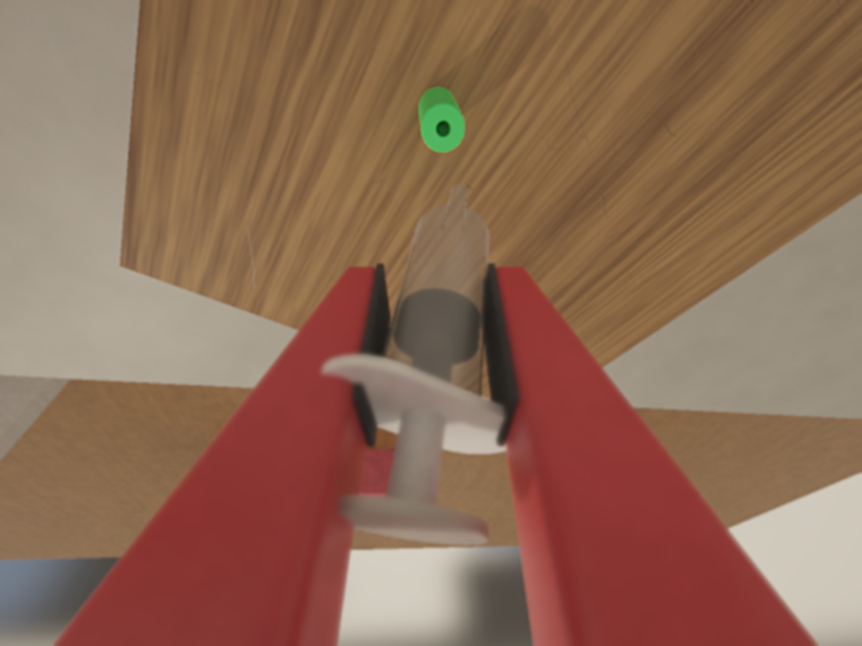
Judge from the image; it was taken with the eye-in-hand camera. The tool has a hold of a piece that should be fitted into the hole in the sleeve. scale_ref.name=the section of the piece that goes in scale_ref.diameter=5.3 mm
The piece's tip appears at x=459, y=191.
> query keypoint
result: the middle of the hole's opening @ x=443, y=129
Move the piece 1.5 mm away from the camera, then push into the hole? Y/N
No. That move goes the wrong way. Tilt the piece's tail end 13° right and 4° towards the camera, pivoting on its tip. Shift the piece 1.5 mm towards the camera. Then slide it straight in.
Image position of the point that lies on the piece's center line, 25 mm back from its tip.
x=449, y=252
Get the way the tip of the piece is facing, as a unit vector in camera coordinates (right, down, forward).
[0.13, -0.78, 0.61]
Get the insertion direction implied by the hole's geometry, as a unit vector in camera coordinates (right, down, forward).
[-0.07, -0.70, 0.72]
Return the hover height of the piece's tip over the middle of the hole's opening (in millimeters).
51.8
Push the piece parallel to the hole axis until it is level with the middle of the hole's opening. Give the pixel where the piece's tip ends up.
x=443, y=133
